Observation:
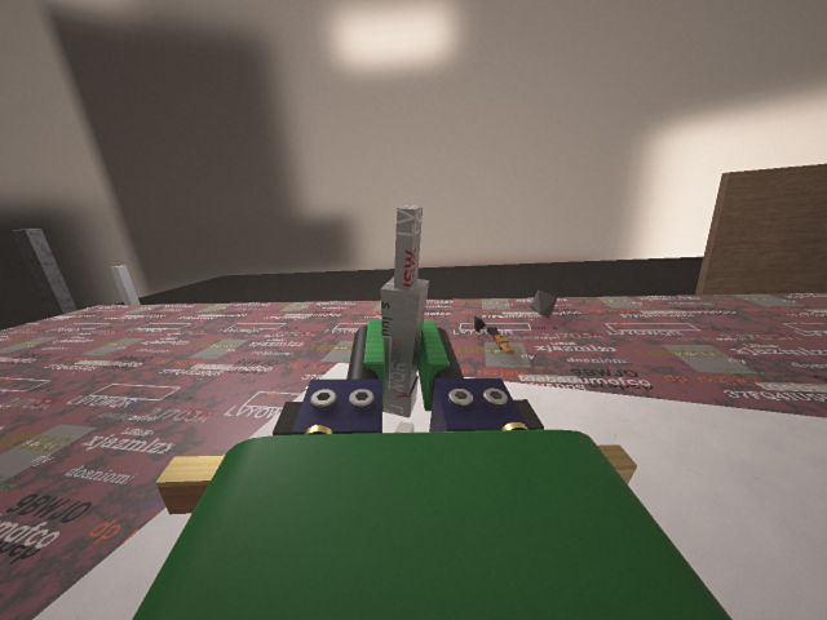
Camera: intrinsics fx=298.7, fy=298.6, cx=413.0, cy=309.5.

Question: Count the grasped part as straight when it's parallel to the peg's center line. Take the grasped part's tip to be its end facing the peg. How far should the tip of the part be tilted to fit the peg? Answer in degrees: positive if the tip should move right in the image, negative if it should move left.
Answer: +7°
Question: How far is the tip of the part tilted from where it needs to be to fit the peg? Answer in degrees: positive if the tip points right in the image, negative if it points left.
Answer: -7°
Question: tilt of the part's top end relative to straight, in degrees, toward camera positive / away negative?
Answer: +7°
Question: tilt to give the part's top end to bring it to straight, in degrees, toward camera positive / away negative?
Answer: -7°
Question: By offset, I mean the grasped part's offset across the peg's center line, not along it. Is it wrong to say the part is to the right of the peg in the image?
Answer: Yes
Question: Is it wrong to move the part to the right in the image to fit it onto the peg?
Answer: No
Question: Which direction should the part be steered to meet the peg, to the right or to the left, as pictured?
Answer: It should be steered to the right.
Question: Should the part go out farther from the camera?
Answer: Yes
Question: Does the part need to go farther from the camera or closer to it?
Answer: Farther from the camera, by 2.1 mm.
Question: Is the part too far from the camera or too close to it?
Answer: Too close to the camera, by 2.1 mm.
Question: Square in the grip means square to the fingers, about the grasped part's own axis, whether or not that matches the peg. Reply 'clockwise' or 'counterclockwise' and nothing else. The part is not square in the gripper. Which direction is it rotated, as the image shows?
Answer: clockwise
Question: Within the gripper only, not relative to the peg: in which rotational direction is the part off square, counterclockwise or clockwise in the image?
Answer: Clockwise
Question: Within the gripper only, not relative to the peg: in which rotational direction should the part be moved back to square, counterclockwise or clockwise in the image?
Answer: Counterclockwise
